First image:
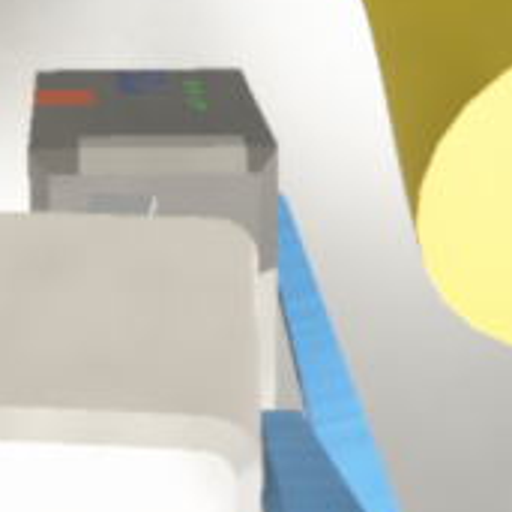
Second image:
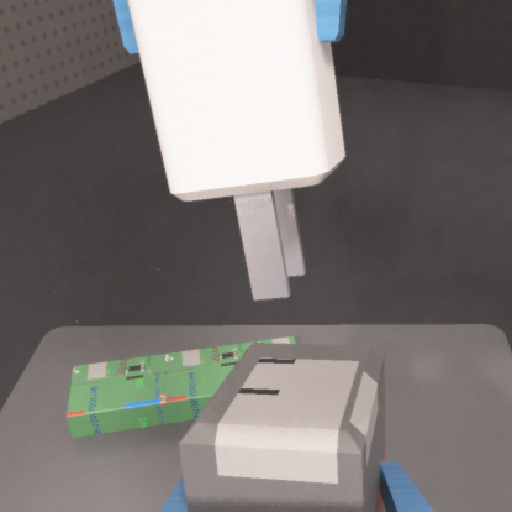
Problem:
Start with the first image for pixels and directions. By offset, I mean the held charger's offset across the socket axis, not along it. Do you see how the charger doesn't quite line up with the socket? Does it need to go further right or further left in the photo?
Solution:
It needs to go further left.
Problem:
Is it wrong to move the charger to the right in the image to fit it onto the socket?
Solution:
Yes
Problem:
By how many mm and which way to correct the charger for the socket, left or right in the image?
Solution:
1.6 mm left
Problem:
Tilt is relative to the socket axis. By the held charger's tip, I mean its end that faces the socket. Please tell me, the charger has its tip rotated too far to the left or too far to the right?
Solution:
Too far to the right.
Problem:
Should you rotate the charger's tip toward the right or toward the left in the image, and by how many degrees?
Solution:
Toward the left, 6°
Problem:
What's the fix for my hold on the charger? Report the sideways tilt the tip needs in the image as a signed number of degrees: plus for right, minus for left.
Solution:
-6°
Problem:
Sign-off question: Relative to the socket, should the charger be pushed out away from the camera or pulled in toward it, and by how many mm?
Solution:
Out away from the camera, 9.6 mm
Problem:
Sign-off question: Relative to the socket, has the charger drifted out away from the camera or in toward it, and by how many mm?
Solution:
In toward the camera, 9.6 mm
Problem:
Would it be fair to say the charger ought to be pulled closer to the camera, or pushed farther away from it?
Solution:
pushed
